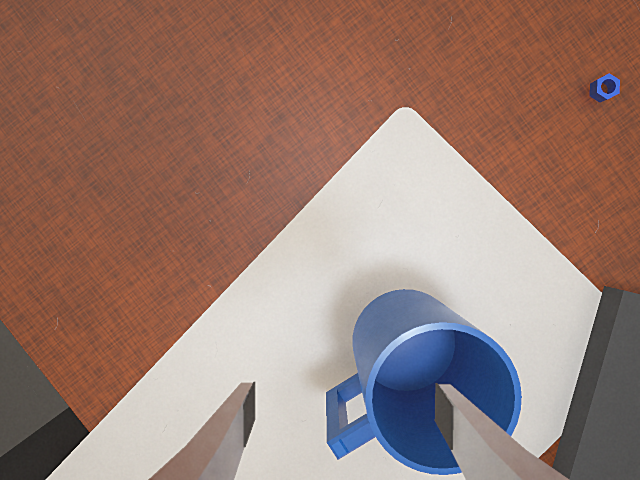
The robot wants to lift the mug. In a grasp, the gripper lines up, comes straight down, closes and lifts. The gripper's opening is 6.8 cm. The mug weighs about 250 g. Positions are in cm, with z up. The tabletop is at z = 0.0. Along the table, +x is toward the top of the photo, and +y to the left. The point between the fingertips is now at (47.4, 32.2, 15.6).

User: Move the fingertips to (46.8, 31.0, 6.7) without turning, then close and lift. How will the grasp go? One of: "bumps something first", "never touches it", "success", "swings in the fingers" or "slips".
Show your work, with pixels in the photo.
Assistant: Open fingertips: (300, 342) and (414, 343)
Their height above the table: 6.7 cm
Way in: clear.
The fingers overlap it by 3.3 cm from their tips.
Width at the pads: 0.6 cm
Once gripped, the pads press on it about 5° from head-on.
Weight: about 250 g
Center of mass: (410, 365), 3.6 cm horizontally from the middle of where it's gripped
The pads can hold that.
Answer: success
